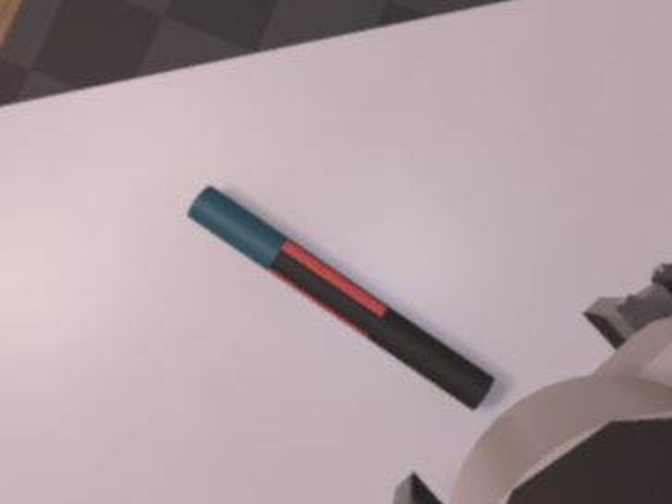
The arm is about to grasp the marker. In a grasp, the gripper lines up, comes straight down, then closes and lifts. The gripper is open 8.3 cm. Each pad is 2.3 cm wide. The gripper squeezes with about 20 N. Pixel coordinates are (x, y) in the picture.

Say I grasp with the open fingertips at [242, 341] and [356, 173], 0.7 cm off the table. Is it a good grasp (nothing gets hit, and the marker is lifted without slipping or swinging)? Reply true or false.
true
